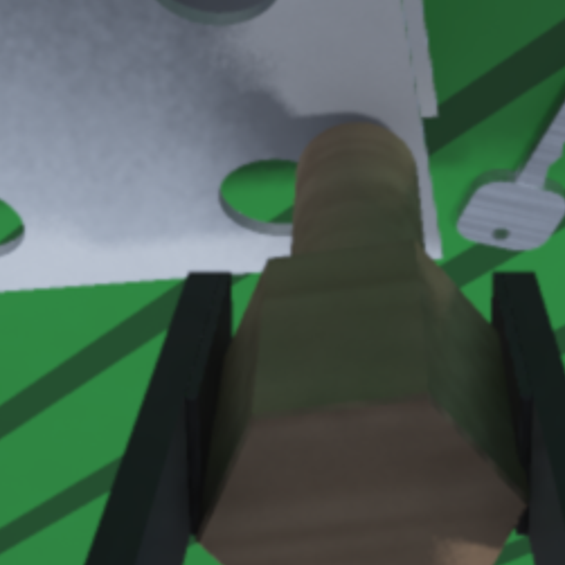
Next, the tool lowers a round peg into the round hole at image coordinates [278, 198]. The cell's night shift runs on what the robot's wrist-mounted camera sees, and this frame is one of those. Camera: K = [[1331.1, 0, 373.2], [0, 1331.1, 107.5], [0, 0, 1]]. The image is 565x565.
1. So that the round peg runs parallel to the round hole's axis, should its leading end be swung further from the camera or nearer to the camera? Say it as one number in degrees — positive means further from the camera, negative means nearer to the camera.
-21
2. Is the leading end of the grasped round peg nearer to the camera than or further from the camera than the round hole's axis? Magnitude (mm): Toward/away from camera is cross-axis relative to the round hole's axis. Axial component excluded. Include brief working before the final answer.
Leading end at [356, 170], round hole at [278, 198]
Gap along the axis ≈ 4.9 mm
Pushed straight in, it lands at [357, 146]
Its miss has a component of 55.9 px nearer to the camera
Scale that way ≈ 4.11 px/mm
Offset = 55.9 / 4.11 = 13.6 mm
=> 13.6 mm nearer
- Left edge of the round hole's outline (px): [218, 196]
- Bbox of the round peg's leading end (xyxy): [309, 128, 404, 211]
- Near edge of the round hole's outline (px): [279, 159]
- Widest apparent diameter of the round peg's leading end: 94 px
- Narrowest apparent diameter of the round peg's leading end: 83 px
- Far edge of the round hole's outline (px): [277, 236]
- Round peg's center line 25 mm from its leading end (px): [358, 257]
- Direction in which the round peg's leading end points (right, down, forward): [-0.02, -0.43, 0.90]
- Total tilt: 21 degrees
